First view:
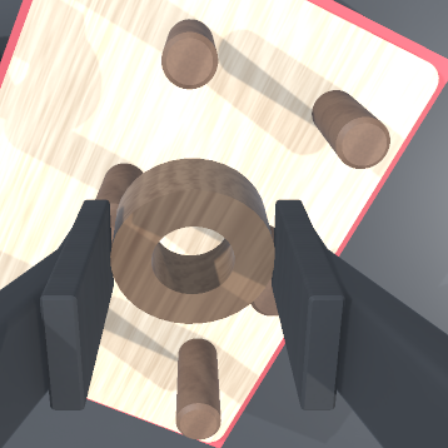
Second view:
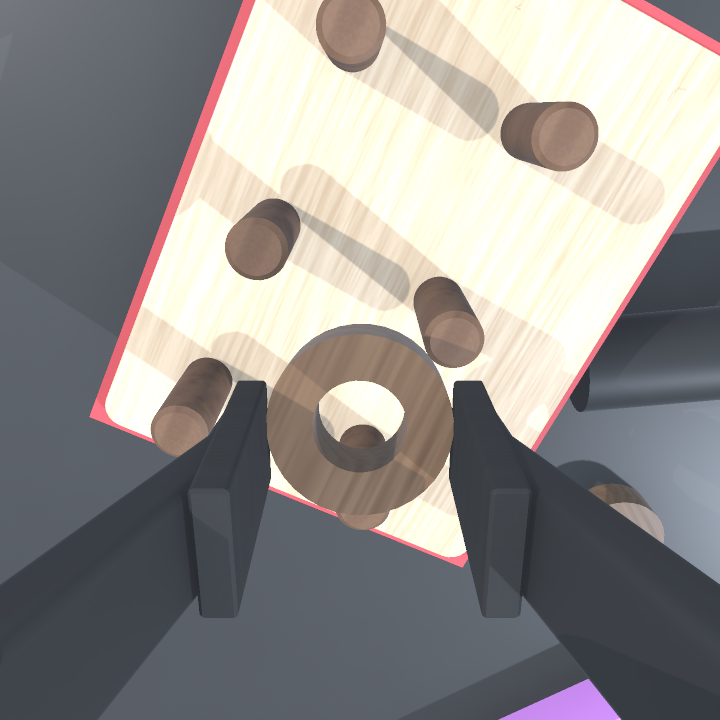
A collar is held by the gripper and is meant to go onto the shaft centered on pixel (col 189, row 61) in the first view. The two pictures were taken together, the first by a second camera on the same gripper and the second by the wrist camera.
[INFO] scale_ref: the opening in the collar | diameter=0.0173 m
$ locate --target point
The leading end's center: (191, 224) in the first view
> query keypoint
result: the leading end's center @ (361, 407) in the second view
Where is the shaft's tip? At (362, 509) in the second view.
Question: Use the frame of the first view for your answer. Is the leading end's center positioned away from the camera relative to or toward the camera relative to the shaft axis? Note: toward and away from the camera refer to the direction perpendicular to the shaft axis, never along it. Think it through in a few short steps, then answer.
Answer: The first view: leading end at (191, 224), shaft at (189, 61)
The second view: leading end at (361, 407), shaft at (362, 509)
Let g be the gap along the axis, d the offset away from the first view's camera, and s the offset to the right in the first view
s ≈ 0.8 mm
In the first view it looks 36.2 mm out along the axis: 0.16 g + 0.99 d - 0.02 s = 36.2
In the second view it looks -20.1 mm out along the axis: 0.54 g - 0.84 d - 0.02 s = -20.1
Solving: g = 15.8 mm, d = 34.0 mm
Final answer: Away
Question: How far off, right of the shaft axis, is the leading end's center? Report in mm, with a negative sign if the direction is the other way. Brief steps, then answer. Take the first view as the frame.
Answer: Leading end at (191, 224), shaft at (189, 61)
Gap along the axis ≈ 16.2 mm
Pushed straight on, it lands at (191, 198)
Its miss has a component of 3.3 px right
Scale that way ≈ 4.13 px/mm
Offset = 3.3 / 4.13 = 0.8 mm
Final answer: 0.8
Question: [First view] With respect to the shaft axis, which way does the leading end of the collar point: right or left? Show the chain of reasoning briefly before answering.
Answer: Leading end at (191, 224)
10 mm back along its center line: (192, 250)
If it were straight, that would be at (191, 243)
The difference has a component of 1.6 px right
At about 4.72 px/mm, that's 1.6 / 4.72 = 0.3 mm
Its tail end leans asin(0.3 / 10) = 2° that way, so its leading end points left
Final answer: Left
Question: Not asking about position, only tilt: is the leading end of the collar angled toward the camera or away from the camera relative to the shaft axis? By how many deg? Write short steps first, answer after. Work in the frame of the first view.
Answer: If it were straight, the collar would be seen about 24° from end-on
It's seen about 33° from end-on
Its tail end leans 33 - 24 = 9° away from the camera, so its leading end points toward the camera
Final answer: Toward, 9°
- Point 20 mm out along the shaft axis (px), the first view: (189, 77)
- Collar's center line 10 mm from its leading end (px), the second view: (360, 421)
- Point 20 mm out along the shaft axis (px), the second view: (363, 561)
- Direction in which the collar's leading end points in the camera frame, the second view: [0.03, -0.19, 0.98]
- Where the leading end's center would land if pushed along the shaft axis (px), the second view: (361, 377)
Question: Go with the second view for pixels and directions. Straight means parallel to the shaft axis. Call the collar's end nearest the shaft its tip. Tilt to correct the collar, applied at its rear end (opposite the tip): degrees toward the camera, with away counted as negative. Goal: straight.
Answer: -9°
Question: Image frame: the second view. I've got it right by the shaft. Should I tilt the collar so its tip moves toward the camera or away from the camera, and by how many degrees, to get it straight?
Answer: Tip toward the camera, 9°
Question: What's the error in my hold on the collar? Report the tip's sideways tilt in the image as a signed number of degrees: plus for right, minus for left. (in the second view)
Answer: 2°
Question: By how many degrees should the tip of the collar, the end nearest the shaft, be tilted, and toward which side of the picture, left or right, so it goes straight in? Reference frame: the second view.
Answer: 2° to the left
